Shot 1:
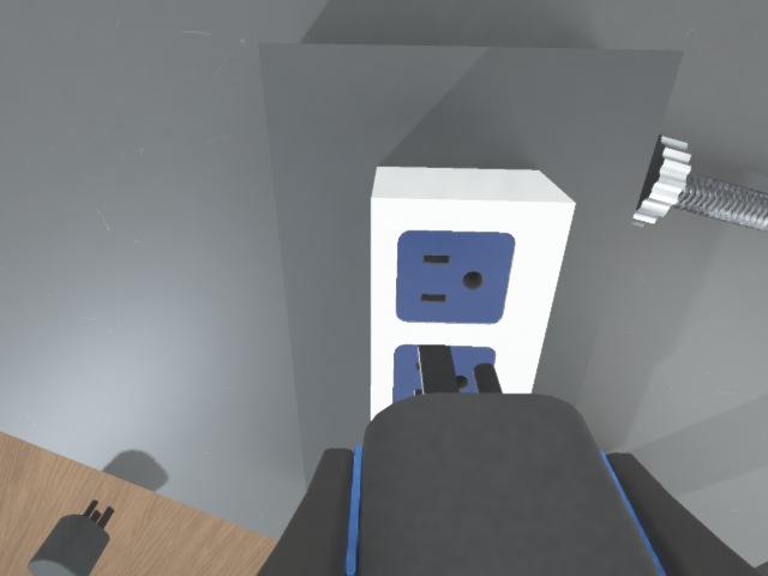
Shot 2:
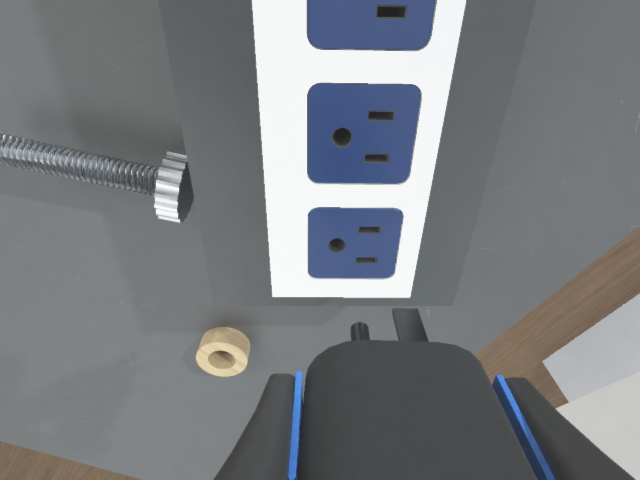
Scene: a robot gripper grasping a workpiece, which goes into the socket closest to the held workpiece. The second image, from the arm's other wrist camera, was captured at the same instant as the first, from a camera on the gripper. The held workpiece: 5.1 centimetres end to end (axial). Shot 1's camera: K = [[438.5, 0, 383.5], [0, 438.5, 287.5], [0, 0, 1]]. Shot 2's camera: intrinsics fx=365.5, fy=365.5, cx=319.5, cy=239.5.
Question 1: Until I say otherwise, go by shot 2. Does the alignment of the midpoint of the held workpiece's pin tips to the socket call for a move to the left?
yes
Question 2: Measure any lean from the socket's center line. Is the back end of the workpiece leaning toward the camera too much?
Yes
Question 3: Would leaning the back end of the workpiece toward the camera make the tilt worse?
Yes
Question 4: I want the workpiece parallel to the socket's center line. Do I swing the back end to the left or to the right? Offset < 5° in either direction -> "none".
none
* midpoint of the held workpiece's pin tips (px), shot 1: [455, 369]
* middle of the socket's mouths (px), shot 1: [452, 280]
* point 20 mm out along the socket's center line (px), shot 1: [461, 317]
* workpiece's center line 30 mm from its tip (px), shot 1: [484, 508]
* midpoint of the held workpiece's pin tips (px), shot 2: [381, 328]
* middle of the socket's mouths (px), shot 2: [353, 245]
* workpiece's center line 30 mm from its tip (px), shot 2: [401, 436]
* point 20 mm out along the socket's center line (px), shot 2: [359, 280]
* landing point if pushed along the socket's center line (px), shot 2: [363, 245]
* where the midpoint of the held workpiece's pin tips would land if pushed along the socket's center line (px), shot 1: [439, 279]
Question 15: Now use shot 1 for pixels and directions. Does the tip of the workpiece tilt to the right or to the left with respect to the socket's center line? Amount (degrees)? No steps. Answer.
left, 1°
